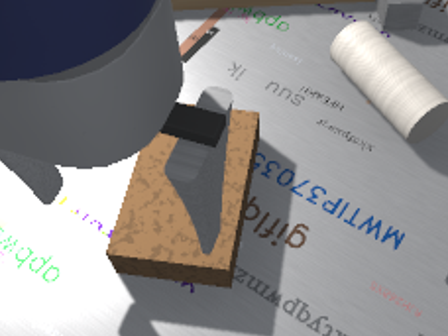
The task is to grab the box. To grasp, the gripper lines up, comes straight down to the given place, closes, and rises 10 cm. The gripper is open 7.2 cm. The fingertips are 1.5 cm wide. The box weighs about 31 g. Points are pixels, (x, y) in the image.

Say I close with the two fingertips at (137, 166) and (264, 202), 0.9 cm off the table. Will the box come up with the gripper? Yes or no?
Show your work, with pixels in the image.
Way in: clear.
The fingers overlap it by 1.4 cm from their tips.
Width at the pads: 5.9 cm
Once gripped, the pads press on it about 10° from head-on.
Weight: about 31 g
Center of mass: (191, 188), 0.6 cm horizontally from the middle of where it's gripped
The pads can hold that.
Answer: Yes
